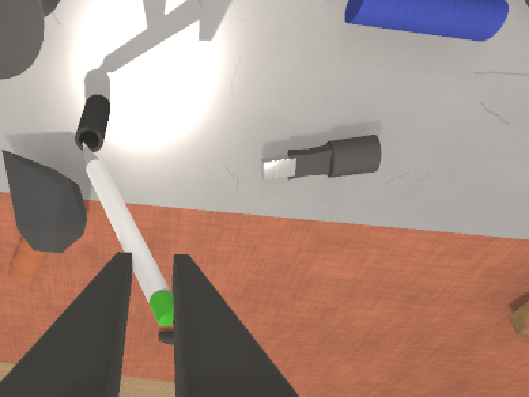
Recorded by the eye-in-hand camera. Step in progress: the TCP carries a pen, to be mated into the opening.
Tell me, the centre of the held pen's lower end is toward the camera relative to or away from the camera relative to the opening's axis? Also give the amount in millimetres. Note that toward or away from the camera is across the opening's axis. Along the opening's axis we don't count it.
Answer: 0.8 mm toward
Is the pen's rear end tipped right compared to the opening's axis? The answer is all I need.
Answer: Yes
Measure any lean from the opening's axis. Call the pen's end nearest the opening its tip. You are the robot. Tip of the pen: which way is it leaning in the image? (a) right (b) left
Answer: b
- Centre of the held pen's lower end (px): (83, 143)
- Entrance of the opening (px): (89, 140)
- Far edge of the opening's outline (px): (86, 148)
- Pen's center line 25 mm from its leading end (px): (100, 178)
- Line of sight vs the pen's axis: 38°
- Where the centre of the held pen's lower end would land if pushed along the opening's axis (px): (84, 137)
